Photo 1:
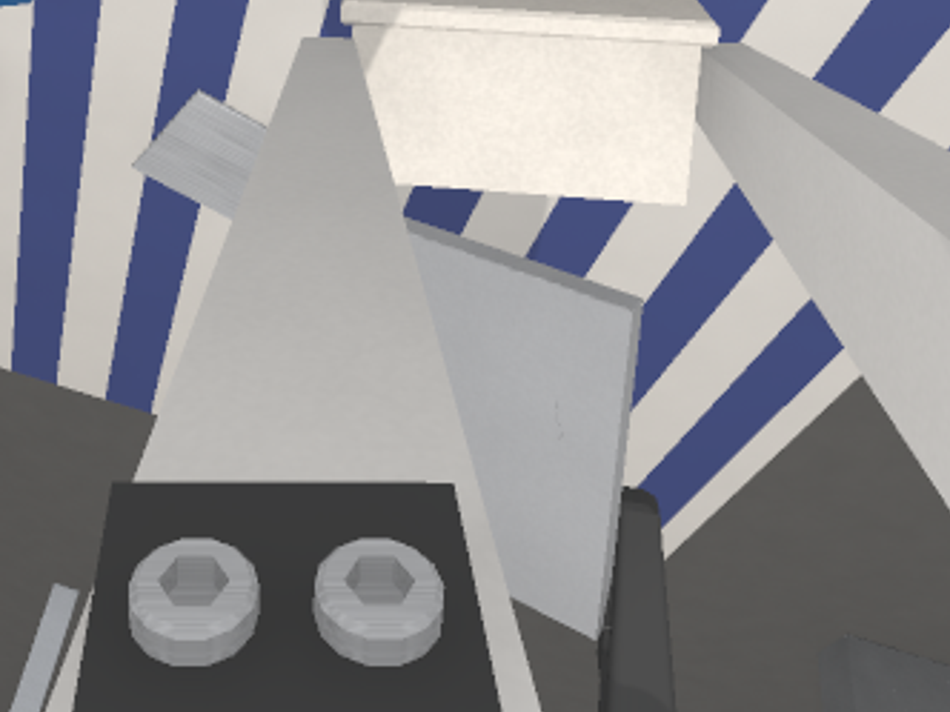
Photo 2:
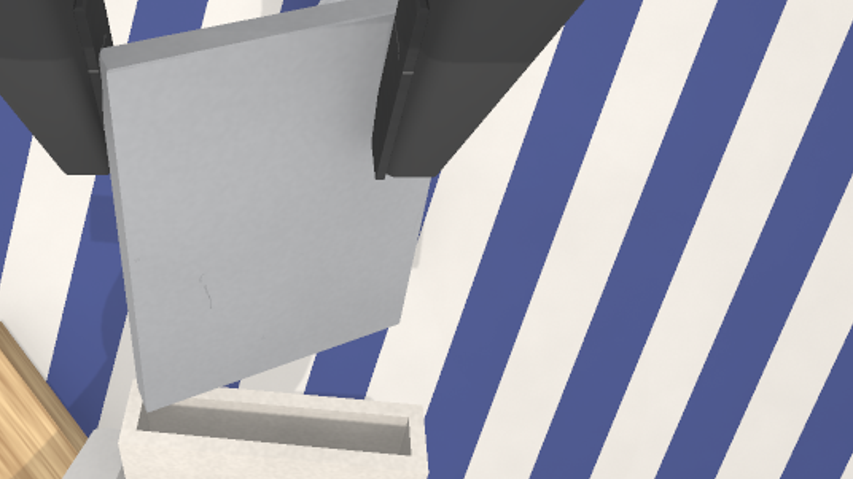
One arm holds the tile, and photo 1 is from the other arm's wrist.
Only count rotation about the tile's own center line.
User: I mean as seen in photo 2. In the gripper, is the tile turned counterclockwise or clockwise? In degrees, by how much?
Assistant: 24° counterclockwise

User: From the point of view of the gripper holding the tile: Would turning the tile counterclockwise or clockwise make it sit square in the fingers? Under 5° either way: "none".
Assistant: clockwise

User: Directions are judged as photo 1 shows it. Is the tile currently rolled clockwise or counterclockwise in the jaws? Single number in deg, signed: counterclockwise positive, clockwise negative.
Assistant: -24

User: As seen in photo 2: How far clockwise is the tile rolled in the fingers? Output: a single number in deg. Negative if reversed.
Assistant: -24
